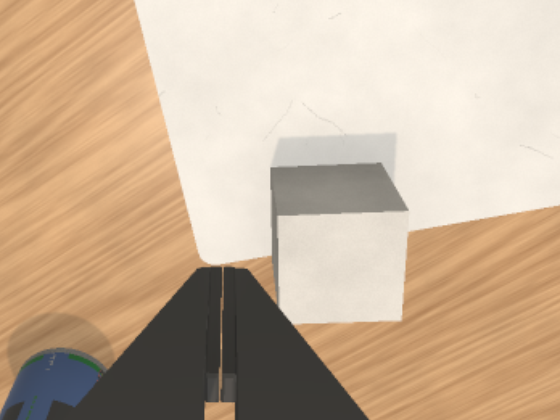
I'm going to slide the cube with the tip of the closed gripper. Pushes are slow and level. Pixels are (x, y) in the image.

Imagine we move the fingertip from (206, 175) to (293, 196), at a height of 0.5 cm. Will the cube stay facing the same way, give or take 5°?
No
